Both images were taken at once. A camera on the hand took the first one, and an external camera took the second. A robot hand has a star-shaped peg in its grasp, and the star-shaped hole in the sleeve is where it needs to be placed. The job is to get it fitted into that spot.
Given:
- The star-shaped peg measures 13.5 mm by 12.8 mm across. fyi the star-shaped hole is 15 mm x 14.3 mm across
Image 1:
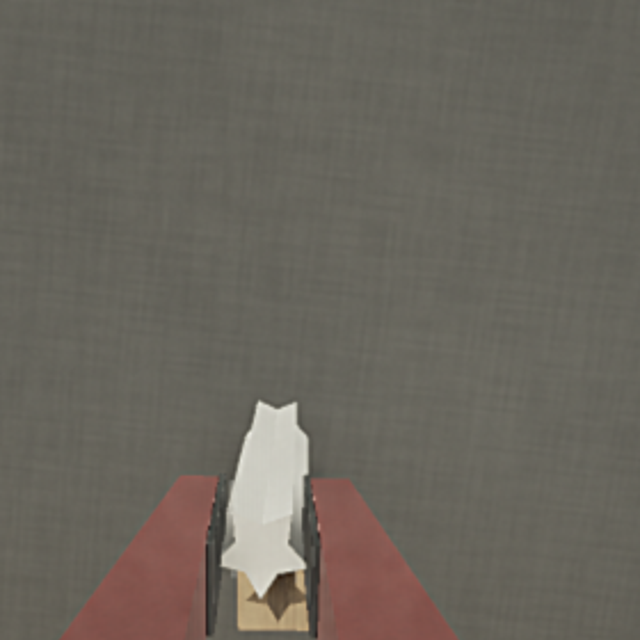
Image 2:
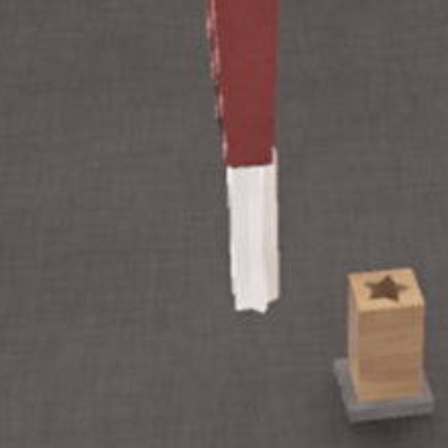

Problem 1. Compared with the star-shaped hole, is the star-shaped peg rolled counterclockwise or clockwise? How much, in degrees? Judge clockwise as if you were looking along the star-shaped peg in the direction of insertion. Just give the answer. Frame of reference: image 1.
clockwise, 1°
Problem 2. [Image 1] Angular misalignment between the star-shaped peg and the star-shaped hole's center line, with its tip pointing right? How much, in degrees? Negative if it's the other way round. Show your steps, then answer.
Tip at x=276, y=427
50 mm back along its center line: x=266, y=509
If it were straight, that would be at x=279, y=509
The difference has a component of 13.1 px left
At about 6.23 px/mm, that's 13.1 / 6.23 = 2.1 mm
Its rear end leans asin(2.1 / 50) = 2° that way, so its tip points right
Answer: 2
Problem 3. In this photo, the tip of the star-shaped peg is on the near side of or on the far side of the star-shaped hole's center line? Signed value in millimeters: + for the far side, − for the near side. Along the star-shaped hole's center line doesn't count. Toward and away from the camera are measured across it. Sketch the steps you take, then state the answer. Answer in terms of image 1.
Image 1: tip at x=276, y=427, star-shaped hole at x=278, y=591
Image 2: tip at x=254, y=299, star-shaped hole at x=385, y=289
Let g be the gap along the axis, d the offset away from image 1's camera, and s the offset to the right in image 1
s ≈ 0.7 mm
In image 1 it looks -34.8 mm out along the axis: 0.45 g + 0.89 d = -34.8
In image 2 it looks -3.9 mm out along the axis: 0.81 g + 0.14 d + 0.57 s = -3.9
Solving: g = 1.6 mm, d = -39.9 mm
Answer: -39.9
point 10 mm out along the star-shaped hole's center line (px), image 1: x=278, y=612
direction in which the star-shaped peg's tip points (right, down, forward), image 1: [0.06, -0.16, 0.98]
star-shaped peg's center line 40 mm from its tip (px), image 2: x=250, y=186
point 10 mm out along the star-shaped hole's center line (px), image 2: x=386, y=261
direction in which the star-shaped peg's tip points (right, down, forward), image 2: [-0.04, 0.74, 0.67]
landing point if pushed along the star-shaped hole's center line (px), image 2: x=254, y=303
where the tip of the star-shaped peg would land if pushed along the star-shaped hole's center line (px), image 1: x=276, y=425
